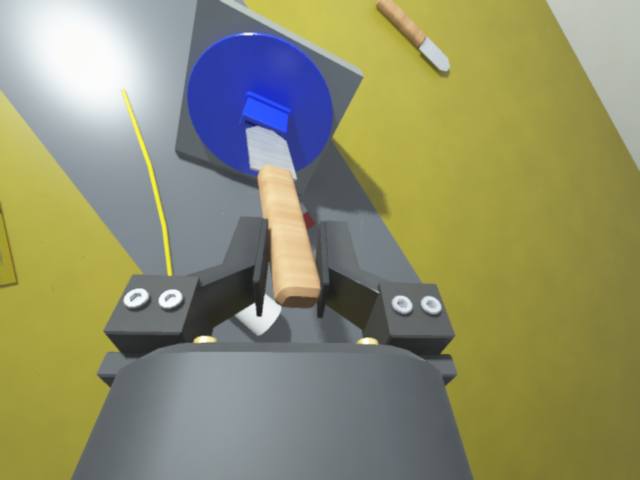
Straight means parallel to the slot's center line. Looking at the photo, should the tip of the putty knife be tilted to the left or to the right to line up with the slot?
To the right.
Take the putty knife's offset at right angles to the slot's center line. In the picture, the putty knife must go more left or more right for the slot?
More left
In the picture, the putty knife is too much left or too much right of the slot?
Too much right
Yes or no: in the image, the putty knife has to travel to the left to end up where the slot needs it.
Yes
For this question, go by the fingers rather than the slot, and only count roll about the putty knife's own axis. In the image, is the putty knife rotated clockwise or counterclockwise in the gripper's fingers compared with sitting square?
clockwise
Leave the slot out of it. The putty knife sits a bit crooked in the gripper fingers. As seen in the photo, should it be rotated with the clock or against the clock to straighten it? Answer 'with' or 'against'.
against
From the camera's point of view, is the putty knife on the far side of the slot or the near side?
The near side
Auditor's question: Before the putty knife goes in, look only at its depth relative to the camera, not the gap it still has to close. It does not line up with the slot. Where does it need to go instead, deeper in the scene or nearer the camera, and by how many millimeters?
Deeper in the scene, 12 mm
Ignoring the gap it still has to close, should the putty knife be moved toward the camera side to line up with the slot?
No
